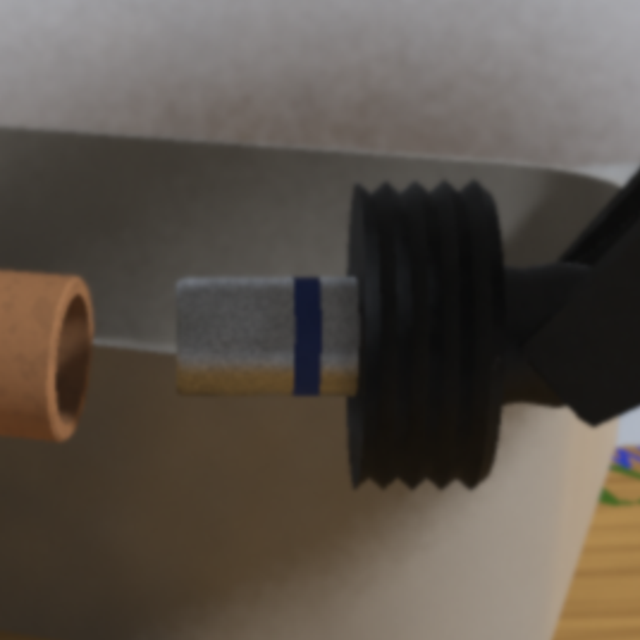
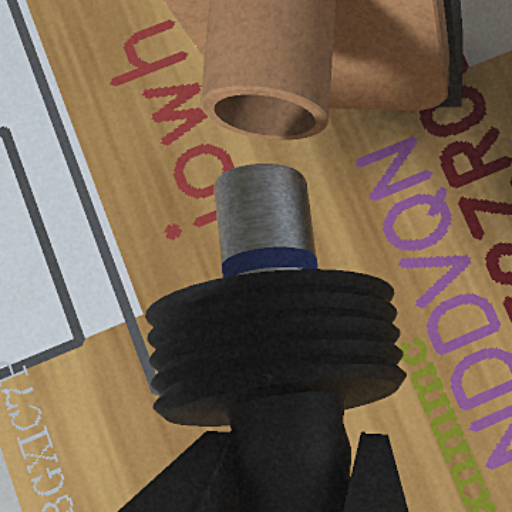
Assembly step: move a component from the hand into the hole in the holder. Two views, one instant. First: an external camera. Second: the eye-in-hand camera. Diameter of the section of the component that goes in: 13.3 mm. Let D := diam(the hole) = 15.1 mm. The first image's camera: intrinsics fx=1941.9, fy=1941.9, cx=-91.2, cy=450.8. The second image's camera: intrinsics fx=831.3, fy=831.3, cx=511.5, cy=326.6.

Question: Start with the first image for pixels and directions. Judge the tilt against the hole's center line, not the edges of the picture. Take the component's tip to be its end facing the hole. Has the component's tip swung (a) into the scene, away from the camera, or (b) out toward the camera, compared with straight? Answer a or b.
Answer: b
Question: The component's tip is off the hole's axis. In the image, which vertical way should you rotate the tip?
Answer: Up
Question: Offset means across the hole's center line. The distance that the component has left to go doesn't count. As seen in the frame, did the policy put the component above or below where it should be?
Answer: Above
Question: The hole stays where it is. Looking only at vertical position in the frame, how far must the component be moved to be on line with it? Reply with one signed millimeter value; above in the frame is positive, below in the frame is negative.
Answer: -3.5 mm
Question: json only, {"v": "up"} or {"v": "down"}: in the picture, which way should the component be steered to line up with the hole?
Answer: {"v": "down"}
